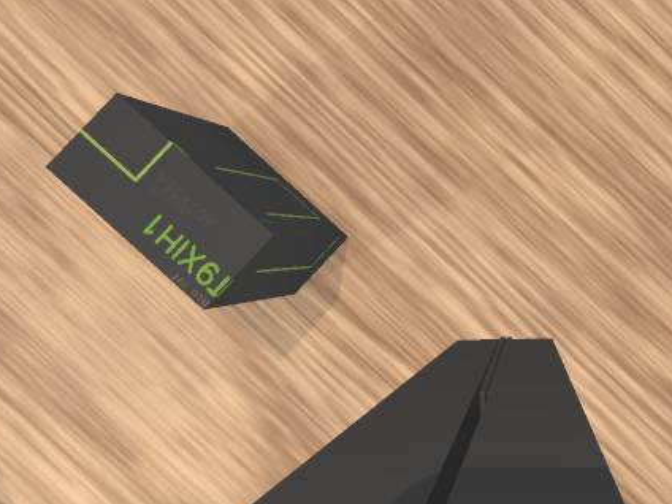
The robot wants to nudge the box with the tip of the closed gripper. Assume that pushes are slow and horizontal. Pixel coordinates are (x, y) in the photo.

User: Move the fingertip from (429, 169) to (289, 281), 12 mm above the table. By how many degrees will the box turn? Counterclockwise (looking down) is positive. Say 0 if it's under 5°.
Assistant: -50
